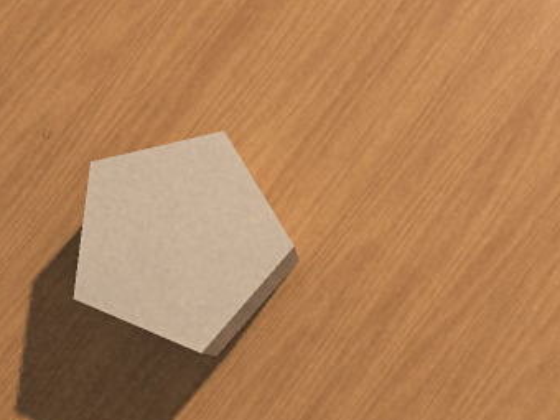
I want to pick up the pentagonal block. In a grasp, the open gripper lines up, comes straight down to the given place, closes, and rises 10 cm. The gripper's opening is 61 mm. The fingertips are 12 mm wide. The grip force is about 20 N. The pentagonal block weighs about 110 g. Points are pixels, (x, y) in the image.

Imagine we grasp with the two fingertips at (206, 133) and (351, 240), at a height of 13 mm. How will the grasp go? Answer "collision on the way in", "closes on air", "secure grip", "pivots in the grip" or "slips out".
slips out
